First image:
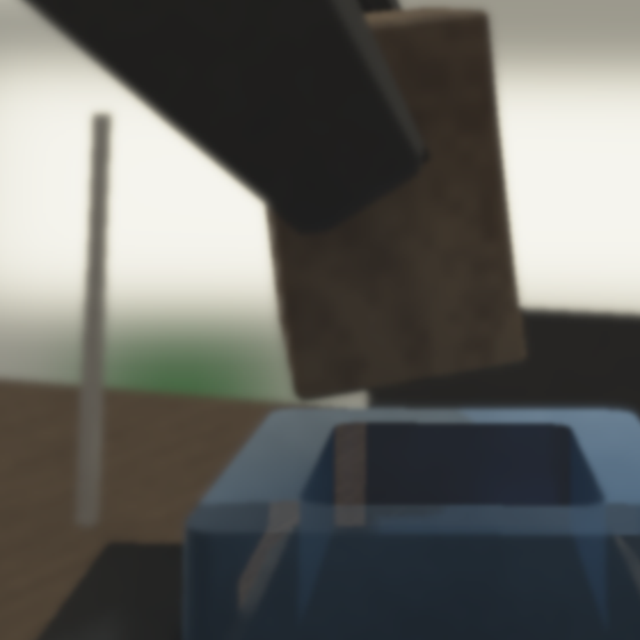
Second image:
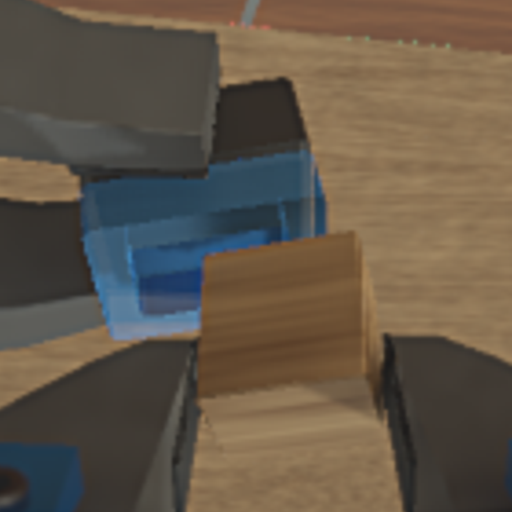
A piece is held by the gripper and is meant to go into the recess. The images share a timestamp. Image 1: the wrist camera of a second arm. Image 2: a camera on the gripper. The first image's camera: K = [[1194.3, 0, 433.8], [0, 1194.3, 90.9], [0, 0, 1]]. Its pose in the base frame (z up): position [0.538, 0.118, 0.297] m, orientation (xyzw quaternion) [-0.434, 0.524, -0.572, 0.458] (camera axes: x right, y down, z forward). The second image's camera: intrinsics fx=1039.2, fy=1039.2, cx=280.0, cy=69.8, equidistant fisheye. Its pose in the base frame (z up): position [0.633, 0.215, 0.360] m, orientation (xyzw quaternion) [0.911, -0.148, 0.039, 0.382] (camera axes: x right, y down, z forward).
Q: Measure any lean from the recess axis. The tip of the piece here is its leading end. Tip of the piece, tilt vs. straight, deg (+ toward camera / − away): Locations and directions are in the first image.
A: -10°
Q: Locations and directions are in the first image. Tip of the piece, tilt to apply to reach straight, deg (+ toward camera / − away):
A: 10°
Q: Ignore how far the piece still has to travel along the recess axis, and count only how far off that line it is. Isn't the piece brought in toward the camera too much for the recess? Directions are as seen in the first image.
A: No
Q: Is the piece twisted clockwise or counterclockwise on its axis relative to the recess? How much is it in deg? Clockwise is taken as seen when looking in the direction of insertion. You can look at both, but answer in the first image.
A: 11° counterclockwise
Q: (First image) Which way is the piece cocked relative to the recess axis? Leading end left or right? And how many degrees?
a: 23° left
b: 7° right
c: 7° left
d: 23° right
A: b
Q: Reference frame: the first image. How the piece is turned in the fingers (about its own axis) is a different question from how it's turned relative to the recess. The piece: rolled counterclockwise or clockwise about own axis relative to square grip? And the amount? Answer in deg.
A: 12° counterclockwise
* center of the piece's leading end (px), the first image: [390, 339]
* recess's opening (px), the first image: [452, 457]
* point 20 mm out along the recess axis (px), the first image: [452, 128]
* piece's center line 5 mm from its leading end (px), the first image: [382, 269]
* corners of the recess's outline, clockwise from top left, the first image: [335, 421], [569, 423], [609, 506], [295, 504]
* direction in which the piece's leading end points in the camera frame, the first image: [0.11, 0.99, 0.10]
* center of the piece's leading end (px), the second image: [291, 278]
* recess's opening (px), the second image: [212, 274]
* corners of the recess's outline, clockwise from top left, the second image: [125, 250], [288, 224], [291, 294], [141, 318]
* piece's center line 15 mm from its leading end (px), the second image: [293, 371]
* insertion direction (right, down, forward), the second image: [-0.18, -0.67, 0.71]
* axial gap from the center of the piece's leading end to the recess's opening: 6 mm
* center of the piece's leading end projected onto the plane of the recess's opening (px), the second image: [283, 243]
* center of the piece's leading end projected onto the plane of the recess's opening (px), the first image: [390, 424]
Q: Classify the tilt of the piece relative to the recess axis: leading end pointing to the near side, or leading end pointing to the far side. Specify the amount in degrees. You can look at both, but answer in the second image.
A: 7° to the far side
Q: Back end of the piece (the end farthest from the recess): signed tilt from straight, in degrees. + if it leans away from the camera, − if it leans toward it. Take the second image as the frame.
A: -7°
